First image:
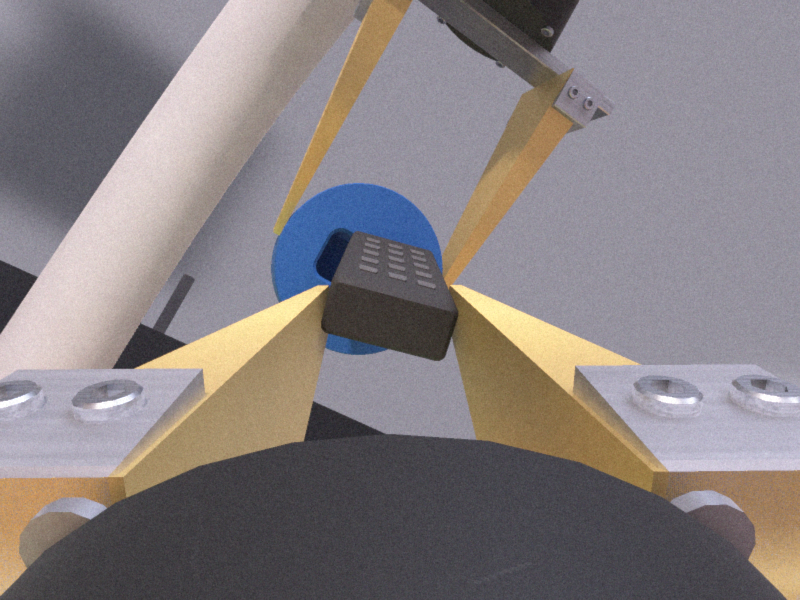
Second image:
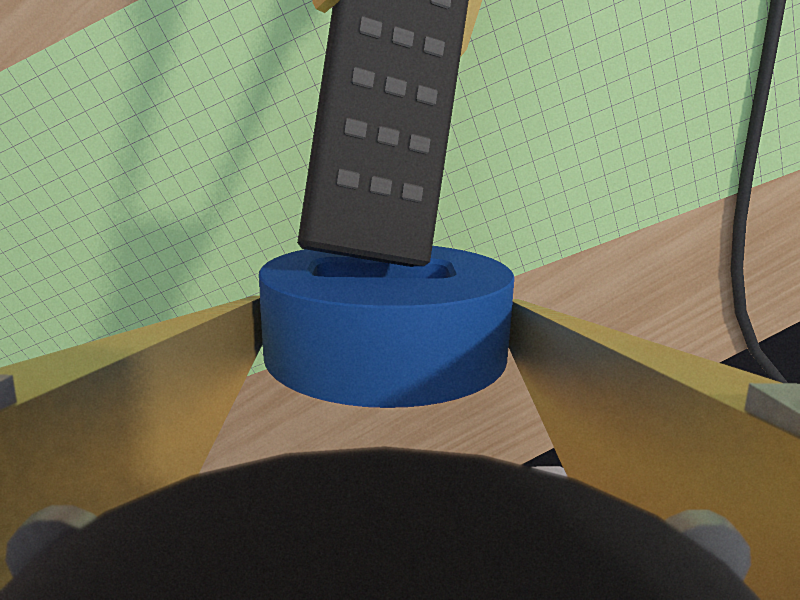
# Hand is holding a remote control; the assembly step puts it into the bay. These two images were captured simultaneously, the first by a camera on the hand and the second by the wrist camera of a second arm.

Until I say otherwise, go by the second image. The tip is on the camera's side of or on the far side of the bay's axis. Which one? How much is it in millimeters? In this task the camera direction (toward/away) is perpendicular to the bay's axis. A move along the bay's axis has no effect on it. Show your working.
The second image: tip at (362, 257), bay at (381, 266)
The first image: tip at (389, 258), bay at (365, 272)
Let g be the gap along the axis, d the offset away from the second image's camera, and s the offset to the right in the second image
s ≈ -5.0 mm
In the second image it looks 2.4 mm out along the axis: 0.97 g + 0.24 d = 2.4
In the first image it looks -6.2 mm across the axis (down is positive): 0.93 d - 0.37 s = -6.2
Solving: g = 4.6 mm, d = -8.7 mm
Answer: camera's side, 8.7 mm
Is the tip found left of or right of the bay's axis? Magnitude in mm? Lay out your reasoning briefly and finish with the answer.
Tip at (362, 257), bay at (381, 266)
Gap along the axis ≈ 4.6 mm
Pushed straight in, it lands at (362, 275)
Its miss has a component of 19.1 px left
Scale that way ≈ 3.81 px/mm
Offset = 19.1 / 3.81 = 5.0 mm
Answer: left, 5.0 mm
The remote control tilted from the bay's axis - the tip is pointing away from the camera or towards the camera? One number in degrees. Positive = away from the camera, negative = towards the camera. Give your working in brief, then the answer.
If it were straight, the remote control would be seen about 77° from end-on
It's seen about 94° from end-on
Its back end leans 94 - 77 = 17° away from the camera, so its tip points towards the camera
Answer: -17
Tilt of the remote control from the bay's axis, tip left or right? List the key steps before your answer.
Tip at (362, 257)
50 mm back along its center line: (391, 62)
If it were straight, that would be at (362, 40)
The difference has a component of 29.5 px right
At about 4.19 px/mm, that's 29.5 / 4.19 = 7.0 mm
Its back end leans asin(7.0 / 50) = 8° that way, so its tip points left
Answer: left
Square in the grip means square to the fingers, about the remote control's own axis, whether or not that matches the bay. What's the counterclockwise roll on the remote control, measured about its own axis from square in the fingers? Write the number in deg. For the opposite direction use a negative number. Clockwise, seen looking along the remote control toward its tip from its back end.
-16
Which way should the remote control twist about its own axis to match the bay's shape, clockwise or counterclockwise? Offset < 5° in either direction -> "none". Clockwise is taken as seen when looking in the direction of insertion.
clockwise
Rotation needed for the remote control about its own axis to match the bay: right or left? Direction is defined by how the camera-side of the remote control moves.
left
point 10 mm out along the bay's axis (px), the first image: (371, 272)
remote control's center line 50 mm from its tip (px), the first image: (389, 290)
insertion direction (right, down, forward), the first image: [-0.28, -0.06, 0.96]
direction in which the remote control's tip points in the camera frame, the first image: [-0.01, -0.25, 0.97]
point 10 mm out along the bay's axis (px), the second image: (382, 230)
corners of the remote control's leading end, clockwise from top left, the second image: (300, 248), (307, 246), (425, 266), (409, 266)
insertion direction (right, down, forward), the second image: [-0.02, 0.96, 0.29]
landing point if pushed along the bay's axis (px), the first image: (386, 258)
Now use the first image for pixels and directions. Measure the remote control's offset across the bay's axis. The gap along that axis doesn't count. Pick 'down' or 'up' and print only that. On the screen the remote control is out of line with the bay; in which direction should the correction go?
down
